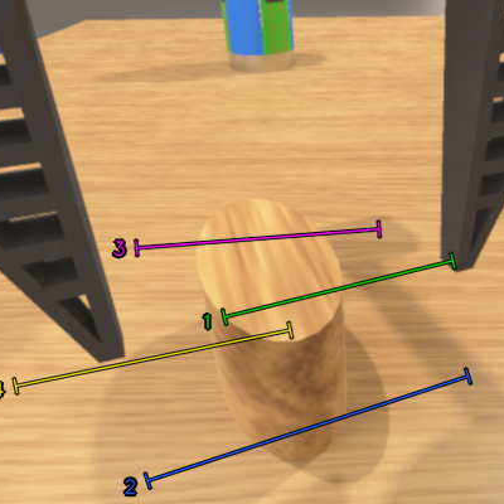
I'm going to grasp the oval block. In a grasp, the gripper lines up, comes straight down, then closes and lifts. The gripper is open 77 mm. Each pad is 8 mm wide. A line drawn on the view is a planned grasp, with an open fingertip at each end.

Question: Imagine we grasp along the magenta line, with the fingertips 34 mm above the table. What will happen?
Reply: It's held firmly, and lifts cleanly.
